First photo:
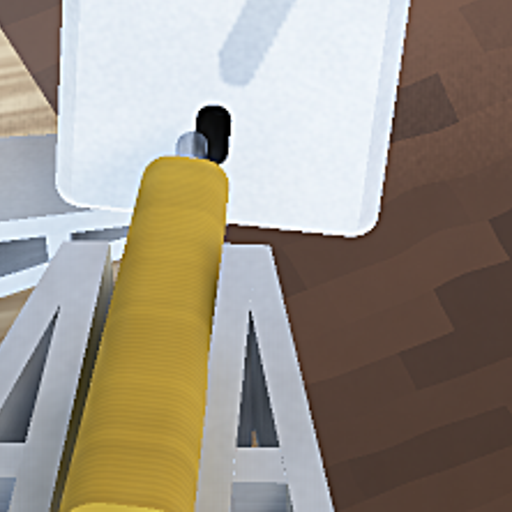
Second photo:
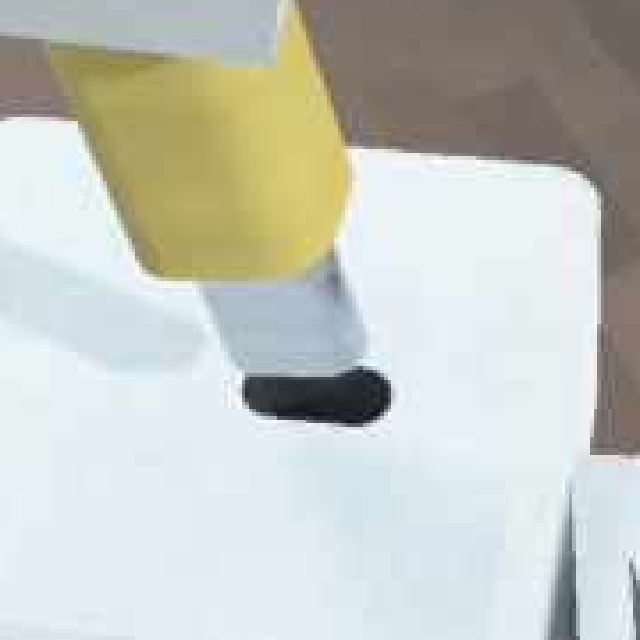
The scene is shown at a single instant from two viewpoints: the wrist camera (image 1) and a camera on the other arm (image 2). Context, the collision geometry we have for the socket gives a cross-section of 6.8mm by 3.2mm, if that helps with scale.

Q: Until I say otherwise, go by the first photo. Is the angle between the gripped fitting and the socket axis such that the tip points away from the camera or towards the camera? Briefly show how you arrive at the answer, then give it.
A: If it were straight, the gripped fitting would be seen about 37° from end-on
It's seen about 24° from end-on
Its back end leans 37 - 24 = 13° towards the camera, so its tip points away from the camera
Answer: Away

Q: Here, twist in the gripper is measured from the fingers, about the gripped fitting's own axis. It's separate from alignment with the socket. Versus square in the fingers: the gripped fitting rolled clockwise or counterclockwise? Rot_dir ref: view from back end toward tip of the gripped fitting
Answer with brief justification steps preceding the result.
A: Across its tip, its midline runs from (174, 161) to (205, 165)
Square in the fingers, that would run from (174, 163) to (205, 163)
So it's rolled about 8° clockwise
Answer: Clockwise

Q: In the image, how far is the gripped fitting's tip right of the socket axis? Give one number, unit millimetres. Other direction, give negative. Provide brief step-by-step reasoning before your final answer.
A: Tip at (189, 163), socket at (212, 135)
Gap along the axis ≈ 4.6 mm
Pushed straight in, it lands at (196, 133)
Its miss has a component of 16.1 px left
Scale that way ≈ 10.96 px/mm
Offset = 16.1 / 10.96 = 1.5 mm
Answer: -1.5

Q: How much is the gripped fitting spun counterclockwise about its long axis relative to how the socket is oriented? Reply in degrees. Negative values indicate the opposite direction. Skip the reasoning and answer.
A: -3
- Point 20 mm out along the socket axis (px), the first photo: (181, 283)
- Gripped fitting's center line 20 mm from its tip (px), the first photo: (169, 275)
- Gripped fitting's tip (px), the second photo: (300, 351)
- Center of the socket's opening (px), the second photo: (316, 392)
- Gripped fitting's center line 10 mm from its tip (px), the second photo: (233, 181)
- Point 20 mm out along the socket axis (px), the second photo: (281, 66)
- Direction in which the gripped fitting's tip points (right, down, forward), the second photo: [0.22, 0.80, 0.56]
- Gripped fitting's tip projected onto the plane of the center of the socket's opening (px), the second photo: (307, 419)
